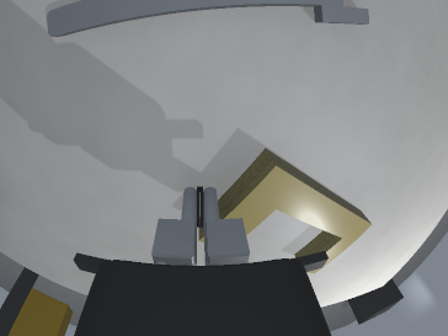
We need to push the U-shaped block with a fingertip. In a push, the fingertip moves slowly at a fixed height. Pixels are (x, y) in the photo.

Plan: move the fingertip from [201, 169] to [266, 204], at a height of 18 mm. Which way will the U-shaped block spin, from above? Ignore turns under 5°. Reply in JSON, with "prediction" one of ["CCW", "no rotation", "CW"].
{"prediction": "no rotation"}
